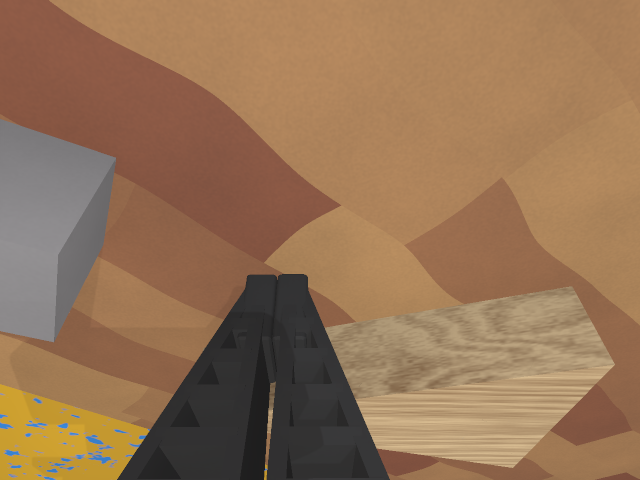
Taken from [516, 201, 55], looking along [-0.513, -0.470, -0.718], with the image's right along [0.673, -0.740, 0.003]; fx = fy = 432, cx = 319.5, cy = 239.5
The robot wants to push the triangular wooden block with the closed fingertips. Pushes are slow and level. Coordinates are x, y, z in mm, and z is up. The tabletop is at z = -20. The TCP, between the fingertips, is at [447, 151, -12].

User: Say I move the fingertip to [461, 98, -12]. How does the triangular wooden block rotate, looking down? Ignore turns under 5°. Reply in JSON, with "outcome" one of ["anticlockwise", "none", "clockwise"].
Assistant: {"outcome": "clockwise"}

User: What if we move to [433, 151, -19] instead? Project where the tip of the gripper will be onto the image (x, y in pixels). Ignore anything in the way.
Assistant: [248, 303]

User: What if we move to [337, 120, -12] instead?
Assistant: [171, 454]
